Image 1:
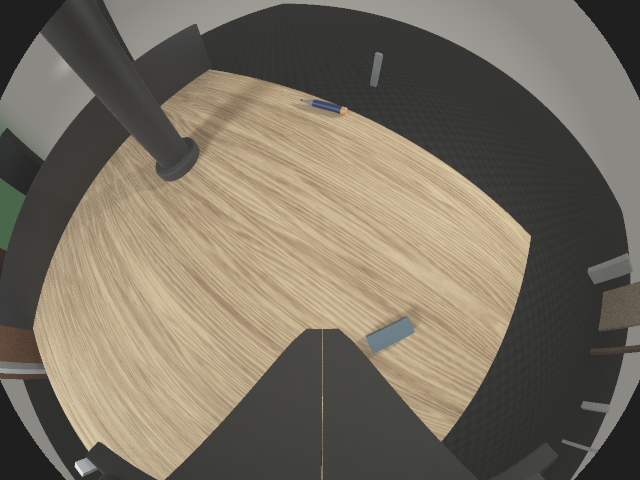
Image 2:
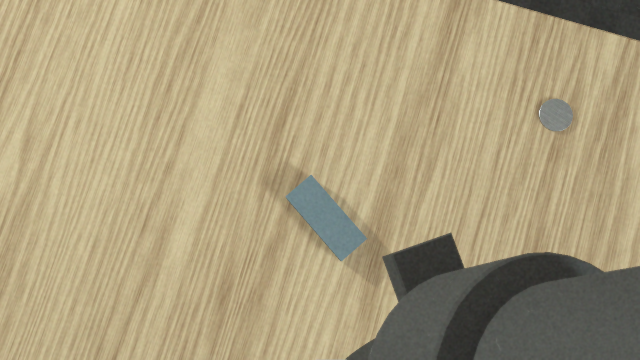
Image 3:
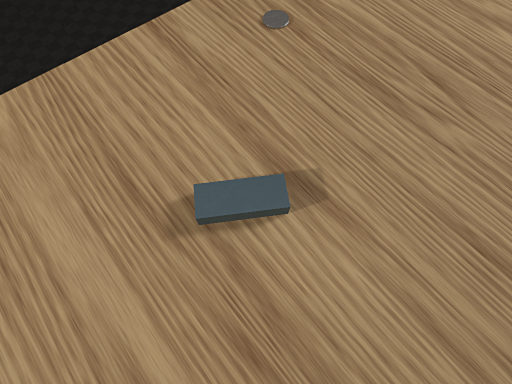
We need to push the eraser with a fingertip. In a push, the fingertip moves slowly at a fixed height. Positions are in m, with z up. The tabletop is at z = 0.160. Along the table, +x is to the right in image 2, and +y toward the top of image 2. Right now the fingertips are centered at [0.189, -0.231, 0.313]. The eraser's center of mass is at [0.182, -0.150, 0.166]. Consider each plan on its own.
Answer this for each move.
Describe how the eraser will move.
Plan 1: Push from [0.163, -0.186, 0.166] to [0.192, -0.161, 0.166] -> It slides, and turns counterclockwise by about 35° (seen from above).
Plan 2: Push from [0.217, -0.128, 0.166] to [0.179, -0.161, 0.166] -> It slides, and turns clockwise by about 30° (seen from above).
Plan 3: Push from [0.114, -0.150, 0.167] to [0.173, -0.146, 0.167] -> It slides, and turns clockwise by about 20° (seen from above).
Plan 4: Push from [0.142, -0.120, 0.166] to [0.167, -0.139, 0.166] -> It slides along with almost no turn.
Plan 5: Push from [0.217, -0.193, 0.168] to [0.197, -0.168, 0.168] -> It slides along with almost no turn.
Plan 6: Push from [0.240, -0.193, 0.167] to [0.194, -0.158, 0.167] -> It slides along with almost no turn.
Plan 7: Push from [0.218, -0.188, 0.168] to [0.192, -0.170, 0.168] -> It slides, and turns clockwise by about 10° (seen from above).
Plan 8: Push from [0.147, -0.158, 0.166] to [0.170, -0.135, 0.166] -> It slides, and turns clockwise by about 35° (seen from above).
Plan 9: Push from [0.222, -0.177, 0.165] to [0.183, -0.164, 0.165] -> It slides, and turns clockwise by about 15° (seen from above).
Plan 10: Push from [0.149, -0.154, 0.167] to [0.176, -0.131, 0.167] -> It slides, and turns clockwise by about 45° (seen from above).
